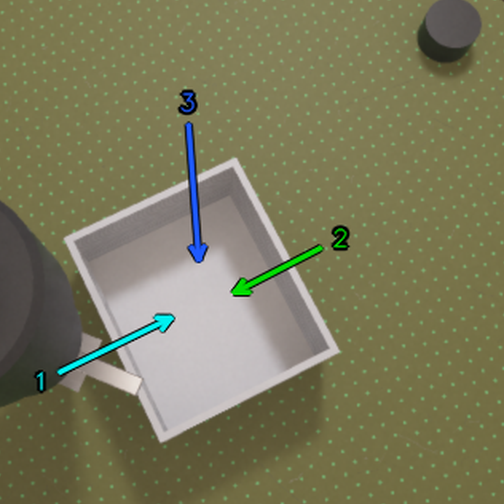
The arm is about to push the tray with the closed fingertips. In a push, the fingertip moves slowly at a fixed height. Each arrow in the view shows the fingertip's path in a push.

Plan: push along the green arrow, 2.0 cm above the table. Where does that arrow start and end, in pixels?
From (320, 248) to (234, 292)

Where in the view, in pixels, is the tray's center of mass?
(200, 304)

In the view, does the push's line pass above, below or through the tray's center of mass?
Through it

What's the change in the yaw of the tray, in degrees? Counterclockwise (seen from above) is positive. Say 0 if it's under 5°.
0
